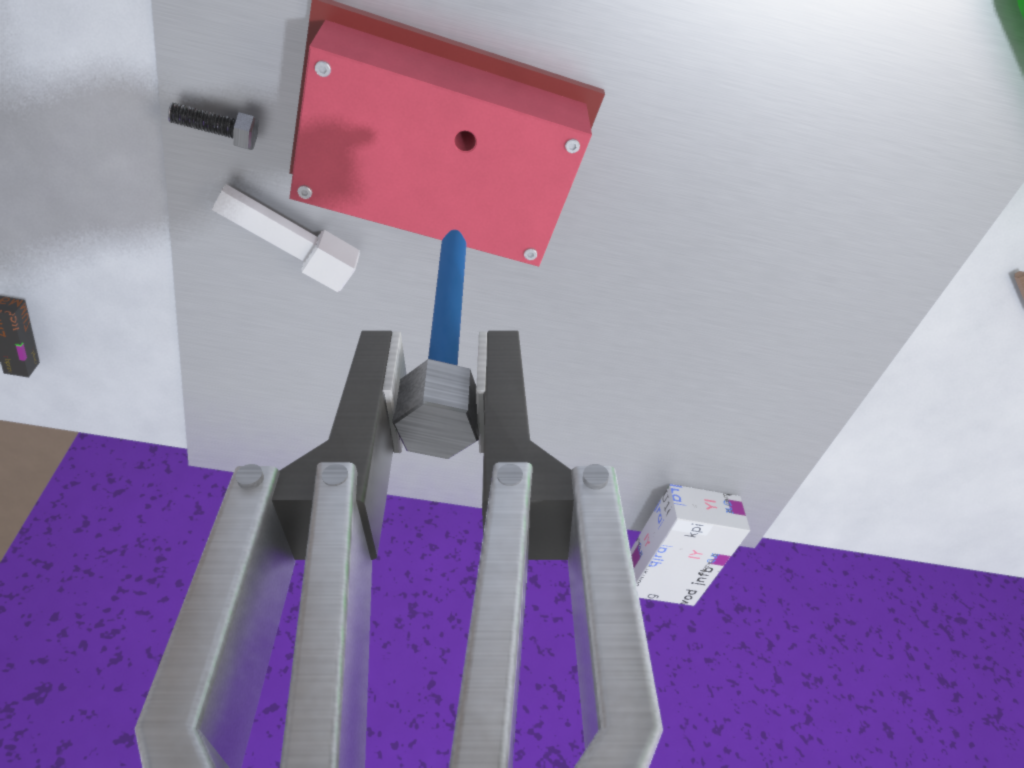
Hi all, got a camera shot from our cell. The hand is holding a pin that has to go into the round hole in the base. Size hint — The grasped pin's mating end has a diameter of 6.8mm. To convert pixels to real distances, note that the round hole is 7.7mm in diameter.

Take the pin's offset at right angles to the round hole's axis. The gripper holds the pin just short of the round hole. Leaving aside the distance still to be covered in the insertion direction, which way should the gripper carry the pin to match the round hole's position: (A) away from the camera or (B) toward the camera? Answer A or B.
A
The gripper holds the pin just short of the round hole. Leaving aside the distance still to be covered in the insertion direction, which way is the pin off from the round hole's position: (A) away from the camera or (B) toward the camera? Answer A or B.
B
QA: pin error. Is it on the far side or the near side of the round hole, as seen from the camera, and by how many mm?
Near side, 7.0 mm
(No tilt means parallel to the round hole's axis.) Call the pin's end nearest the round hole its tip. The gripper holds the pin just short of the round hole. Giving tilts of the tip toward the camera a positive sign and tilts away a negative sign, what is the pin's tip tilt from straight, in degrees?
+3°
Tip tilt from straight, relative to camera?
3° toward the camera.
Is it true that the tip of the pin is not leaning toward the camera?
No
